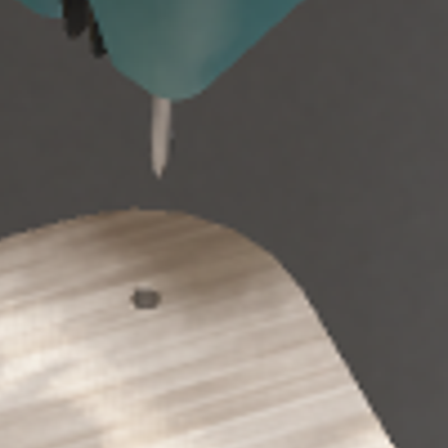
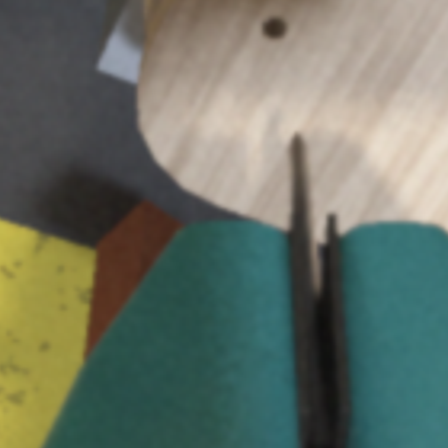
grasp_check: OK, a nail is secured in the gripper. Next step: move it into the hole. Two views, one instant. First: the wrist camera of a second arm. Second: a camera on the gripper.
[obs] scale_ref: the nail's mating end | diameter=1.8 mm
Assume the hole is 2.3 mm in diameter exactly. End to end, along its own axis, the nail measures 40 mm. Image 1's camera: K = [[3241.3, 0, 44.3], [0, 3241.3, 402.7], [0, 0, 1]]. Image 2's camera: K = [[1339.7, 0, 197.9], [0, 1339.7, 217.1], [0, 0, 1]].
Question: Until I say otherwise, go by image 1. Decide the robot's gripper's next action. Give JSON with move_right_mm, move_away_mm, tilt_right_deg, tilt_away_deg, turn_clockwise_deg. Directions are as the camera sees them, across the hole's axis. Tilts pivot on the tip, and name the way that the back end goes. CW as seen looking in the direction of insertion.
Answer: {"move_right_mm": -0.5, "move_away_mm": 1.6, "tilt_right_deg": 0, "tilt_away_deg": 0, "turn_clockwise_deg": 0}
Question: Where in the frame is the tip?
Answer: [158, 175]
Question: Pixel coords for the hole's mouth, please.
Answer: [145, 297]
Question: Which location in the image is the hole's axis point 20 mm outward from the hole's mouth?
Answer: [156, 121]
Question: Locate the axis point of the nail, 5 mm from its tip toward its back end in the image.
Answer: [161, 128]
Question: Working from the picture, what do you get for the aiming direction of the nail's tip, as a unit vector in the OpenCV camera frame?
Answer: [-0.02, 0.64, 0.77]
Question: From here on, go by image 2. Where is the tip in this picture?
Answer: [296, 132]
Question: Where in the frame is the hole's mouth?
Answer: [274, 28]
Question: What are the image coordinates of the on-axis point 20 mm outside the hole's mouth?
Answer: [281, 150]
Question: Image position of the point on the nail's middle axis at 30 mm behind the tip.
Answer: [313, 380]
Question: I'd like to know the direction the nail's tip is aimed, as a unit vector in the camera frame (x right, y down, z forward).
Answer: [0.02, -0.60, 0.80]
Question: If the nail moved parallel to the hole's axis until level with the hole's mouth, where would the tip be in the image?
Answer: [289, 37]
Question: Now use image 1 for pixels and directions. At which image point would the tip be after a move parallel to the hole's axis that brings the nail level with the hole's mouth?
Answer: [150, 313]
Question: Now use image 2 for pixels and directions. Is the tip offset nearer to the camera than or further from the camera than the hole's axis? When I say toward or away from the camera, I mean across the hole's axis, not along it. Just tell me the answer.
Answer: further
